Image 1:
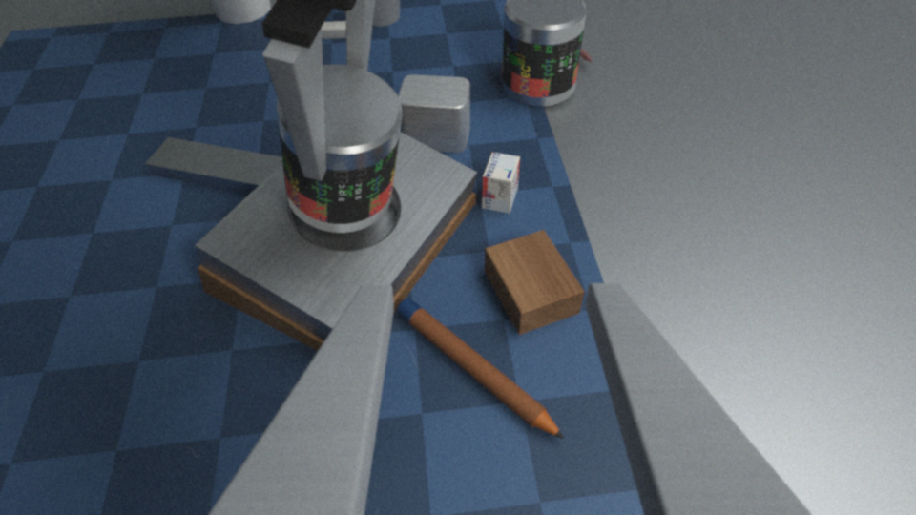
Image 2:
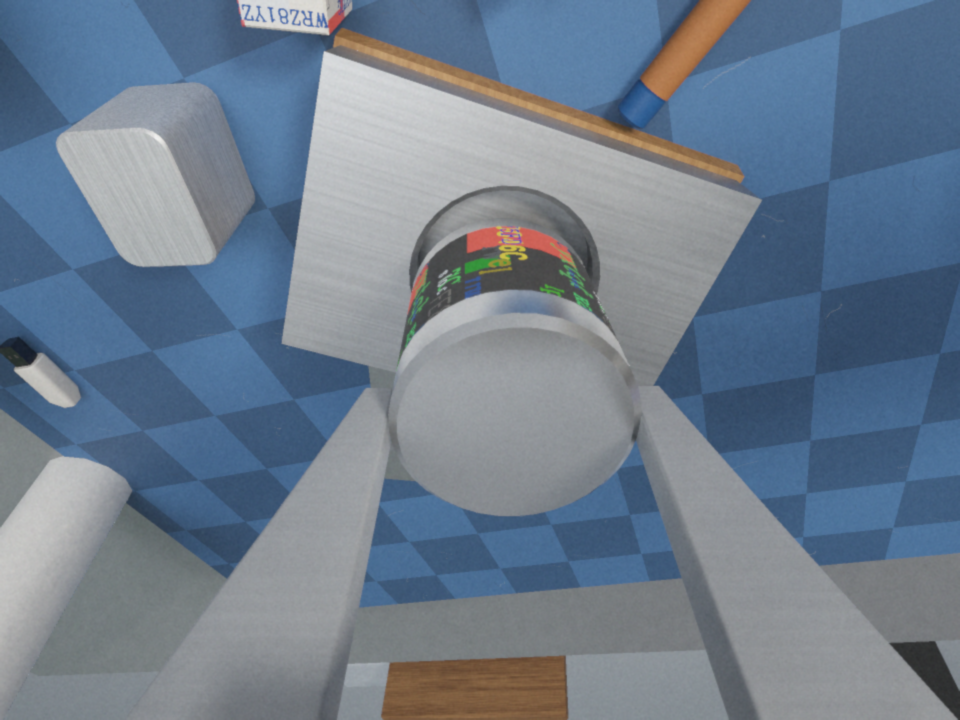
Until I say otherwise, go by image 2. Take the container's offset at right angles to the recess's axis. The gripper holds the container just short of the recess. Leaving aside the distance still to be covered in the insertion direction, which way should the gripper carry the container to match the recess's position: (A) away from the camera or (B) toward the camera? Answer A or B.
B
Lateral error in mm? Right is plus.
-2 mm
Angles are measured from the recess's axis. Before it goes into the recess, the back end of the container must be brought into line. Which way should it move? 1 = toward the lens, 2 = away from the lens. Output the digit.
2
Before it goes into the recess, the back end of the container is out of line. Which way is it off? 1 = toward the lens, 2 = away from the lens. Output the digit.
1
